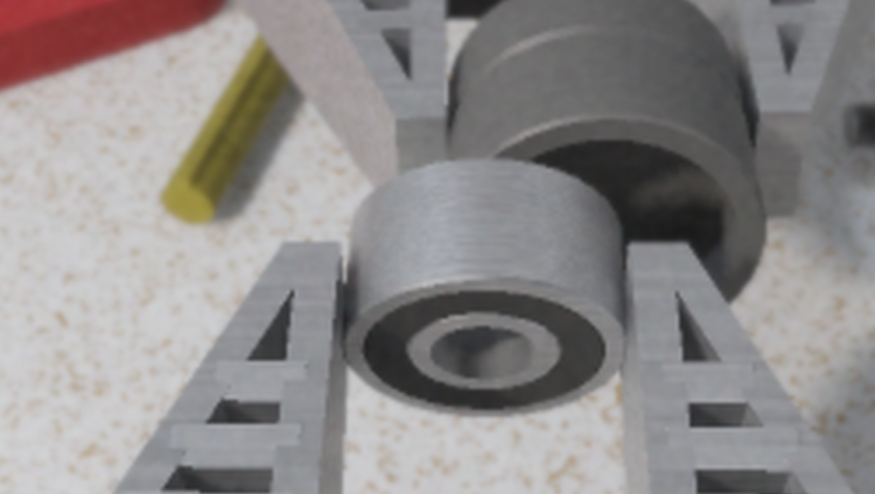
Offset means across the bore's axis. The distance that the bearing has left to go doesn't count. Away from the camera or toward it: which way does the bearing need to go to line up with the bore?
away
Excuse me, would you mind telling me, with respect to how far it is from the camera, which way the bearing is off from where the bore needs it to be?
Too near the camera
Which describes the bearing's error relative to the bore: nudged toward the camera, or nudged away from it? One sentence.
It's nudged toward the camera.
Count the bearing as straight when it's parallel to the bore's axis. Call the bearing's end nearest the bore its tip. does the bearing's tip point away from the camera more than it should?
no
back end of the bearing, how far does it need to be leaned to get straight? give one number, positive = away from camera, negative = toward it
-15°
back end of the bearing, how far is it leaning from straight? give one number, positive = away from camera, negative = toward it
+15°
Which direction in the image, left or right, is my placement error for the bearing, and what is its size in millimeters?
Left, 10.8 mm
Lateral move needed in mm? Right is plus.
10.8 mm
